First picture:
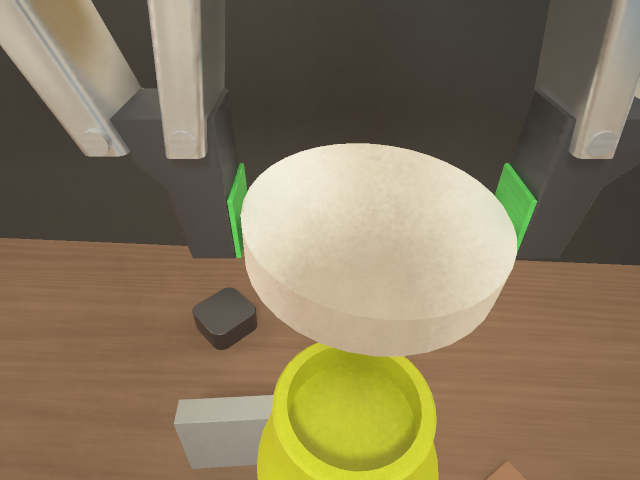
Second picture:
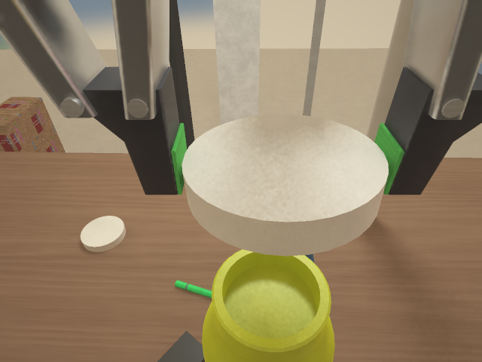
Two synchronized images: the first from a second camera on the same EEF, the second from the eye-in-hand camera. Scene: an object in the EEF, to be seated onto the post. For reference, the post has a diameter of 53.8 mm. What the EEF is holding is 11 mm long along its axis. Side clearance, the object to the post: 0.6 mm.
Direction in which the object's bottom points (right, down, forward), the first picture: [-0.05, 0.74, 0.67]
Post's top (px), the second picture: (270, 288)

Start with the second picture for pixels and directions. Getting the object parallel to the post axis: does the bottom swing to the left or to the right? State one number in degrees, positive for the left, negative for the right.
2.2

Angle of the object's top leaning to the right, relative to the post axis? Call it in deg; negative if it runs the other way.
-2.2

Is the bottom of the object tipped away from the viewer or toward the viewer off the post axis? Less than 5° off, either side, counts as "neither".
neither

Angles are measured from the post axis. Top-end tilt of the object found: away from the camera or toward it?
The top end is tilted 3.2° away from the camera.

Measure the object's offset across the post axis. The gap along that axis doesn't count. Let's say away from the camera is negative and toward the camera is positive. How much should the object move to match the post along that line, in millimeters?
-2.7 mm

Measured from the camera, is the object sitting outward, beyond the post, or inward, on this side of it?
Inward
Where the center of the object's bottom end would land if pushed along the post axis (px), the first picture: (352, 392)
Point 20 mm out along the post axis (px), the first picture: (358, 364)
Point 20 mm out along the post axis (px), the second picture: (272, 261)
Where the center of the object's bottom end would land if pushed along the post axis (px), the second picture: (271, 294)
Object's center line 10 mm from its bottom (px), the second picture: (281, 158)

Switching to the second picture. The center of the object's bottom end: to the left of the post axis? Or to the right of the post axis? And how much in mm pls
0.6 mm right

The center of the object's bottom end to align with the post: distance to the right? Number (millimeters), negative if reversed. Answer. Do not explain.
-0.6
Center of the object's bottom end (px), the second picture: (280, 184)
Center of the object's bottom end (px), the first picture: (370, 248)
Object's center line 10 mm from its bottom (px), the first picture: (376, 215)
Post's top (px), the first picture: (353, 400)
